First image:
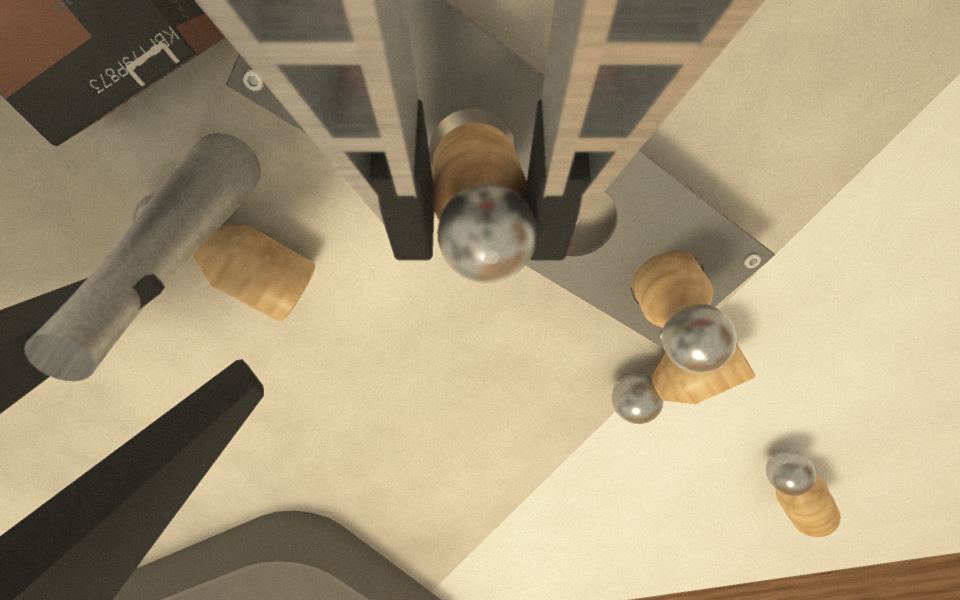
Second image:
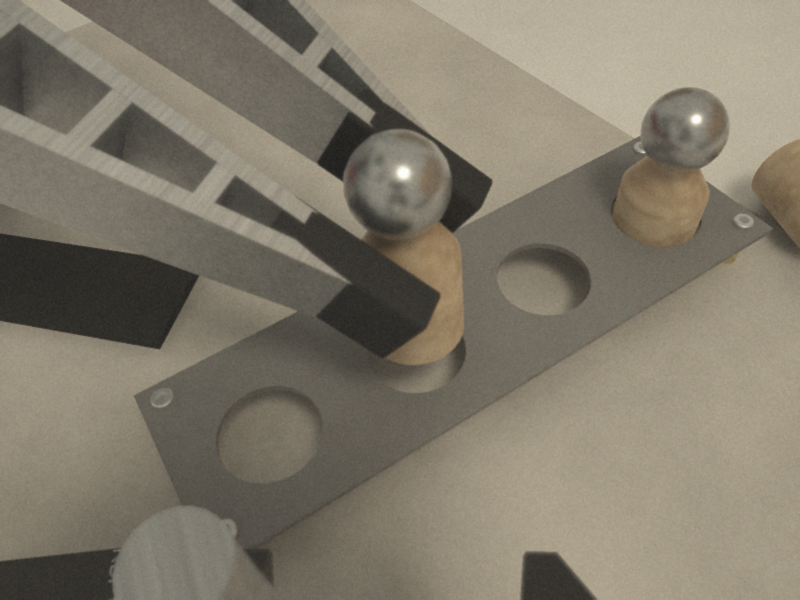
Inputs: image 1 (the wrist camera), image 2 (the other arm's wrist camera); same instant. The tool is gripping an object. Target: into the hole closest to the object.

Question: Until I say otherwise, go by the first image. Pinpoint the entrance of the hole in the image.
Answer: (472, 152)
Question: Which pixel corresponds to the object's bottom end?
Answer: (475, 164)
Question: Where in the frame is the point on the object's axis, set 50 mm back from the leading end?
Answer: (490, 255)
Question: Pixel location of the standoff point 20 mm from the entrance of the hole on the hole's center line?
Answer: (474, 182)
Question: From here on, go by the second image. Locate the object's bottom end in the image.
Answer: (415, 326)
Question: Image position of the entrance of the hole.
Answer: (416, 349)
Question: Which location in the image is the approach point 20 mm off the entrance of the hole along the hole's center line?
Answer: (412, 297)
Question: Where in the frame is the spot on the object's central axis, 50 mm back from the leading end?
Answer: (392, 144)
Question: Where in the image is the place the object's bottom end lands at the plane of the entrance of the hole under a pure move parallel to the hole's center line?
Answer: (417, 348)
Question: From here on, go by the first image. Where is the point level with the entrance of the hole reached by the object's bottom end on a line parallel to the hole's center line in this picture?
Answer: (474, 152)
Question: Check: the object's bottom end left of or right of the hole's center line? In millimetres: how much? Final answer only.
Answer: 0 mm
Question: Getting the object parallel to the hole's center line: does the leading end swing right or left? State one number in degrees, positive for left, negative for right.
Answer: -2
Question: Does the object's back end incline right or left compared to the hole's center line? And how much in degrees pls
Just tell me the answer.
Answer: right, 2°
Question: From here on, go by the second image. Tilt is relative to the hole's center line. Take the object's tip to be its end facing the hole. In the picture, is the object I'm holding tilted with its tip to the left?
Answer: No
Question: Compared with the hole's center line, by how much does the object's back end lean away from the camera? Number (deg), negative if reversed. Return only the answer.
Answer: 3
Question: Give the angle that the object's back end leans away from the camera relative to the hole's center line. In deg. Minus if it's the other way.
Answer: 3
